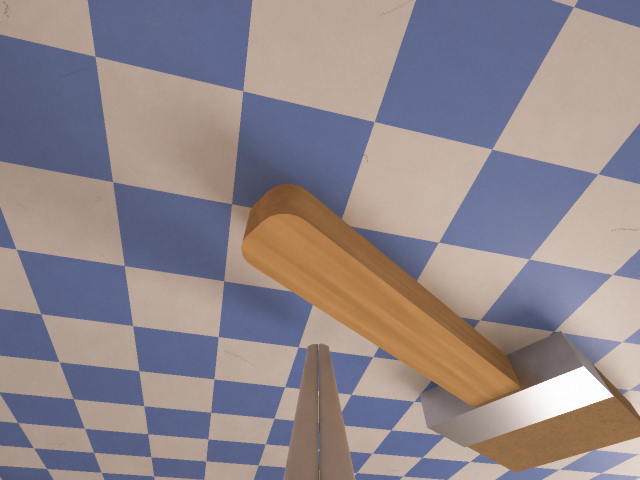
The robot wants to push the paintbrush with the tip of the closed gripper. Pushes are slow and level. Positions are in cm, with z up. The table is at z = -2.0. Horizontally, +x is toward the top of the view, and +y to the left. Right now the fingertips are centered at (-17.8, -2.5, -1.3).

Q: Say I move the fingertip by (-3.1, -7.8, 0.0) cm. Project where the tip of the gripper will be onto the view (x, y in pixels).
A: (529, 398)

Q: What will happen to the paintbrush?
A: It slides along with almost no turn.

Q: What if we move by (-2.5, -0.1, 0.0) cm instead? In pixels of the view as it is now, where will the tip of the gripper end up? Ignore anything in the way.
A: (320, 391)

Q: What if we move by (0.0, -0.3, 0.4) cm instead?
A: (326, 360)
